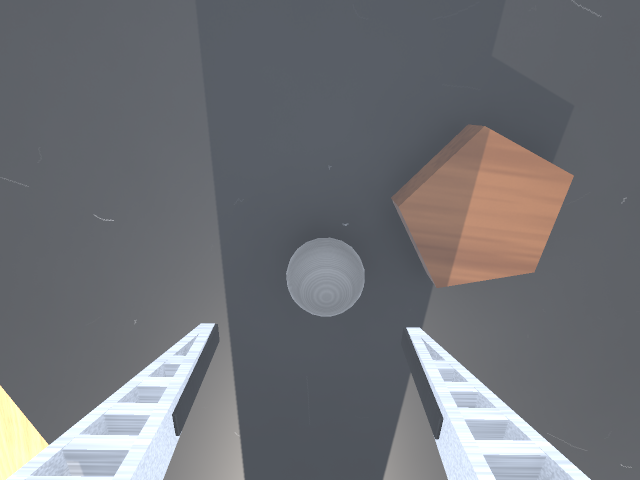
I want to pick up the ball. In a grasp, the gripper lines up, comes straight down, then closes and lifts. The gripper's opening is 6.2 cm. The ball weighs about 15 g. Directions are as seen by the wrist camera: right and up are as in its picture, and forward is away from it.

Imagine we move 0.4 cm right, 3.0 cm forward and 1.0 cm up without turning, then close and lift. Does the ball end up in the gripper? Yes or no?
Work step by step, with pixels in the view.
Open fingertips: (250, 289) and (394, 292)
Their height above the table: 3.0 cm
Way in: clear.
The fingers overlap it by 0.6 cm from their tips.
They meet a corner or a slope.
That's too steep for friction to hold.
Answer: No

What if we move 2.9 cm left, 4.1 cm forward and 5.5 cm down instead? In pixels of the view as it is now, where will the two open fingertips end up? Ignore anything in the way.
(182, 427) and (317, 429)

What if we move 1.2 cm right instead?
(255, 331) and (438, 335)
